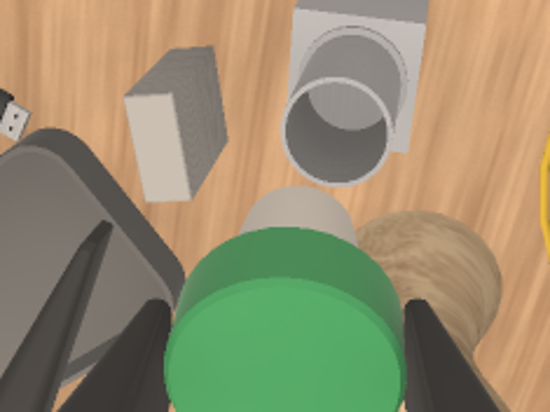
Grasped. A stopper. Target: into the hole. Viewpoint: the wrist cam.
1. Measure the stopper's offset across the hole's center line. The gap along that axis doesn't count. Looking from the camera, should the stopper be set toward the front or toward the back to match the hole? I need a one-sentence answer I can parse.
It should be set toward the back.
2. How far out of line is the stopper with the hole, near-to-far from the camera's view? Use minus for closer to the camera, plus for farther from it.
-5.0 mm
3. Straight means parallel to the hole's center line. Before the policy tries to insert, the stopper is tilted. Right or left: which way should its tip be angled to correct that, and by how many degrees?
Right, 6 degrees
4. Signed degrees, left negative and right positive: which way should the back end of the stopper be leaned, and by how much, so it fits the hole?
-6°
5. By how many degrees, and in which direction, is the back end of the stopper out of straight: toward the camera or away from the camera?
3°, away from the camera
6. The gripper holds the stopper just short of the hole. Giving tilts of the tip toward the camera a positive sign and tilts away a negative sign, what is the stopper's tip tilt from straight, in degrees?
+3°
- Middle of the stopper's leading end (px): (298, 236)
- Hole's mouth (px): (336, 134)
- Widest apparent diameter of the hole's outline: 103 px
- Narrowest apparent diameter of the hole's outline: 99 px
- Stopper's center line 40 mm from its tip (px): (286, 360)
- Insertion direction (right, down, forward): [0.12, -0.54, 0.84]
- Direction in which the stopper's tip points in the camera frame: [0.03, -0.61, 0.79]
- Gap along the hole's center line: 76.1 mm
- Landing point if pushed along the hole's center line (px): (338, 115)
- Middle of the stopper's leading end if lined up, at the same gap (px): (296, 259)
